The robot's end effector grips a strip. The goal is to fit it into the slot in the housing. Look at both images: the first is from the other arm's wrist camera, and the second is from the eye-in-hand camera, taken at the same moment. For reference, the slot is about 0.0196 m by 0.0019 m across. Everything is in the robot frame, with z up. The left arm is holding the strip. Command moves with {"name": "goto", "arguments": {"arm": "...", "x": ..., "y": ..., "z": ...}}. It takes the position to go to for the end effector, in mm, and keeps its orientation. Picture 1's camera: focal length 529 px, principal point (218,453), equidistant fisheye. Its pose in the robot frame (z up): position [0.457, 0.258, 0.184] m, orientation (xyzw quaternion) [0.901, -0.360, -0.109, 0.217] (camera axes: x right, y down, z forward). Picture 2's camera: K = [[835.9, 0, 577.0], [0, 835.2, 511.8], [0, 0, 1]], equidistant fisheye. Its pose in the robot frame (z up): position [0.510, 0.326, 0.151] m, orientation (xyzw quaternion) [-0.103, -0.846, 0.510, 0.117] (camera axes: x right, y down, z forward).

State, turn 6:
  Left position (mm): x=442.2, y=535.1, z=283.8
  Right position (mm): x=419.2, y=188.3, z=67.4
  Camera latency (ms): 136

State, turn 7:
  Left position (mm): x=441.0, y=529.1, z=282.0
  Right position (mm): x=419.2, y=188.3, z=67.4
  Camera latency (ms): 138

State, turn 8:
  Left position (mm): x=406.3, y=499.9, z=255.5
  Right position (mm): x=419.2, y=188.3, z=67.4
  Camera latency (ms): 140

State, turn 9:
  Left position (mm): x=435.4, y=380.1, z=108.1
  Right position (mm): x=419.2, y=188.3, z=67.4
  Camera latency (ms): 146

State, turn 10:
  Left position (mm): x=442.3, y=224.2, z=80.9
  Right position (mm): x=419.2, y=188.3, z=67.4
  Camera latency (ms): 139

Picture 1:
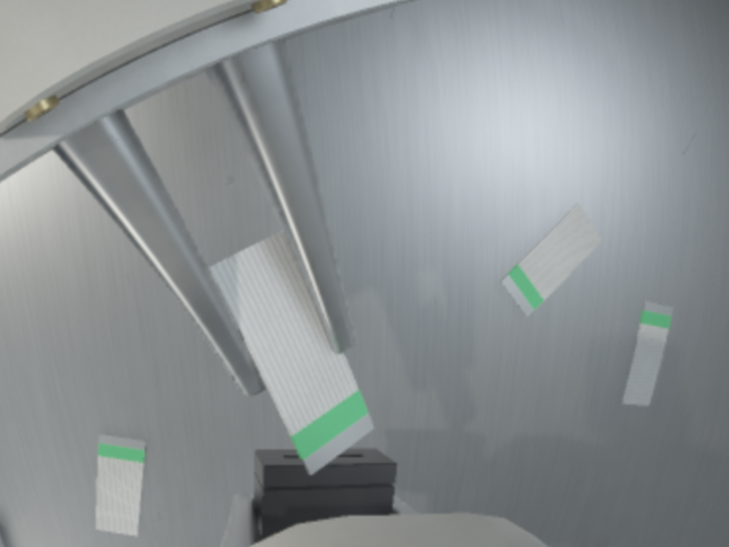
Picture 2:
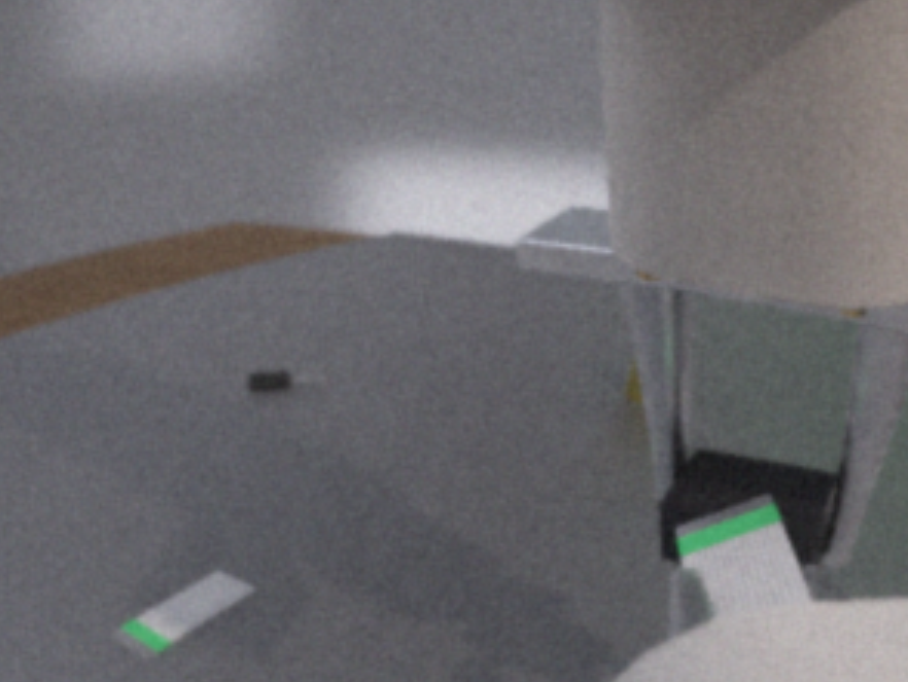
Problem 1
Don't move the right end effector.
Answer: {"name": "goto", "arguments": {"arm": "right", "x": 419.2, "y": 188.3, "z": 67.4}}
